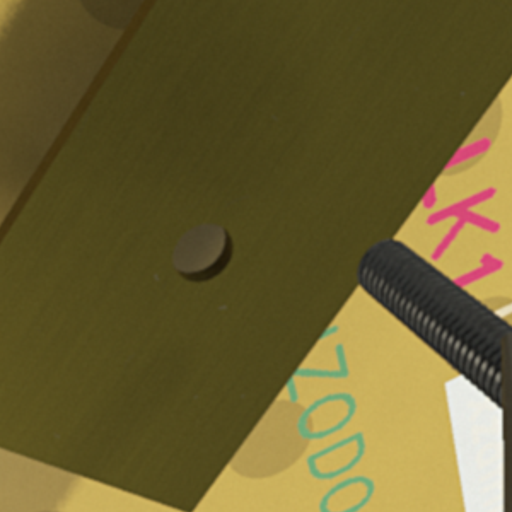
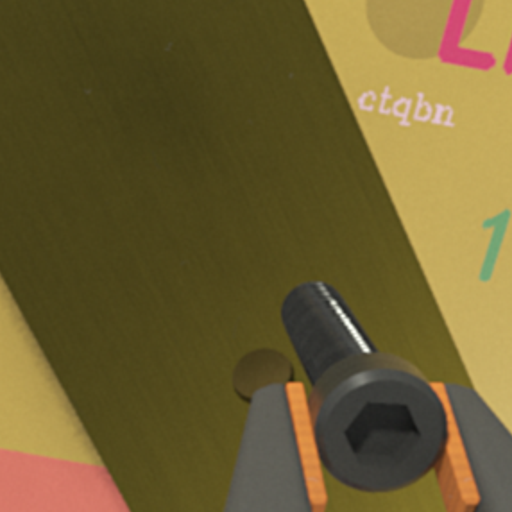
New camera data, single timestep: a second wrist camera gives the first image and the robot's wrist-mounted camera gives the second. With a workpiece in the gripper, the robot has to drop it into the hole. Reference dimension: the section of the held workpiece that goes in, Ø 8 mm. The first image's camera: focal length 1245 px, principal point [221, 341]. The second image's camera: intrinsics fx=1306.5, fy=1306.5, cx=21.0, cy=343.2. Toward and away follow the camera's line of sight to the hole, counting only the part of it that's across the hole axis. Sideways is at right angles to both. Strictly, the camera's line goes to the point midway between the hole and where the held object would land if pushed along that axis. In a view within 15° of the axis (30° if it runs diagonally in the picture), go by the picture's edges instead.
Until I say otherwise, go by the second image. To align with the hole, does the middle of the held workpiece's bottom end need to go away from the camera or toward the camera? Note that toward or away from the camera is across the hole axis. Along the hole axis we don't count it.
Away
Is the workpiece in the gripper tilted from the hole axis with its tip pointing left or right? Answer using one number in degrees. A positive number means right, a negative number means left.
0.9
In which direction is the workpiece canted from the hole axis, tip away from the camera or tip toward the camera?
Away
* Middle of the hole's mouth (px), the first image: [203, 253]
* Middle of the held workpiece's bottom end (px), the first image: [383, 266]
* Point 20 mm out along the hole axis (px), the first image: [263, 325]
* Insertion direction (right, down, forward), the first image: [-0.39, -0.51, 0.77]
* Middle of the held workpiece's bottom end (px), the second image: [312, 311]
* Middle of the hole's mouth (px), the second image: [263, 377]
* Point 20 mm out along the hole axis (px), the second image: [287, 432]
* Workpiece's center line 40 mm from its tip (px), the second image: [377, 425]
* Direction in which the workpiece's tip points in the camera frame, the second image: [0.06, -0.29, 0.95]
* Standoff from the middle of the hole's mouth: 21 mm
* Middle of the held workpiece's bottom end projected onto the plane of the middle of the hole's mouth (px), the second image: [283, 264]
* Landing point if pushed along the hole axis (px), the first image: [309, 197]
